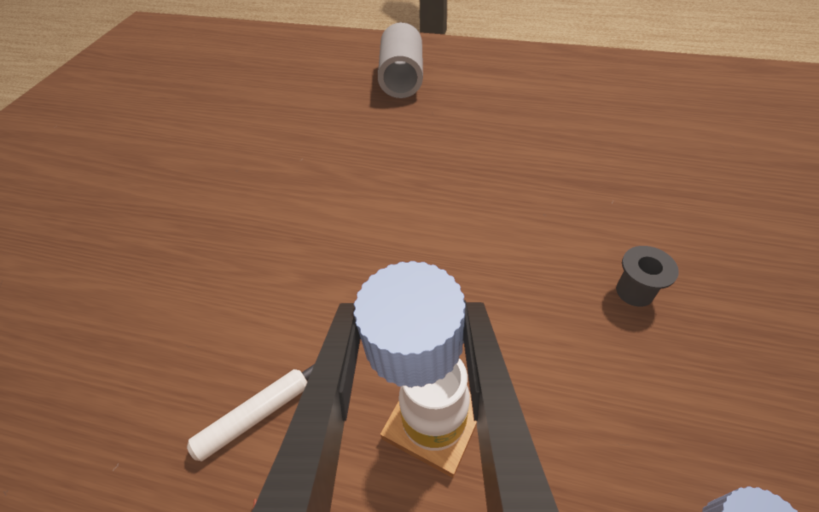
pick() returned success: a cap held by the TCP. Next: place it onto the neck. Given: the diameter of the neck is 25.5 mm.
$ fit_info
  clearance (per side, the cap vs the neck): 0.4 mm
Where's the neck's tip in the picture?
(434, 376)
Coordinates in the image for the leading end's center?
(413, 340)
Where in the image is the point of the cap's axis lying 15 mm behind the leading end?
(410, 314)
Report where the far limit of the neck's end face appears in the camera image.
(432, 347)
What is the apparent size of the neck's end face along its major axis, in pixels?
63 px
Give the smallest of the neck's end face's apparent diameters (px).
59 px
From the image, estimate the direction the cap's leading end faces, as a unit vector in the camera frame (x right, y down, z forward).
[0.07, 0.64, 0.76]
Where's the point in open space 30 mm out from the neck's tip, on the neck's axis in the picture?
(434, 338)
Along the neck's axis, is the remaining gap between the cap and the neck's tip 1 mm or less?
no
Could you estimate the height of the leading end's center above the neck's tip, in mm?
40.4 mm
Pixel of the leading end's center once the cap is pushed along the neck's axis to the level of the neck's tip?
(417, 392)
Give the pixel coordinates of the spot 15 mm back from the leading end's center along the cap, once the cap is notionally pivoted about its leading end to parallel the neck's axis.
(411, 315)
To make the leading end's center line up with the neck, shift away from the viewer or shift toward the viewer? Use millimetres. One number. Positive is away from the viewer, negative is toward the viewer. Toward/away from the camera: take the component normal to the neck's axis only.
6.5
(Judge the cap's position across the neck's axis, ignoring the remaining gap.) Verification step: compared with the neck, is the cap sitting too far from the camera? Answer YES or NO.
NO
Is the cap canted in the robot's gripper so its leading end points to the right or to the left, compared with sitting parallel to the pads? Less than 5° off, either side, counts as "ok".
ok
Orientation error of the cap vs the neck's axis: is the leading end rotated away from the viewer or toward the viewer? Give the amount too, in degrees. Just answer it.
toward, 1°
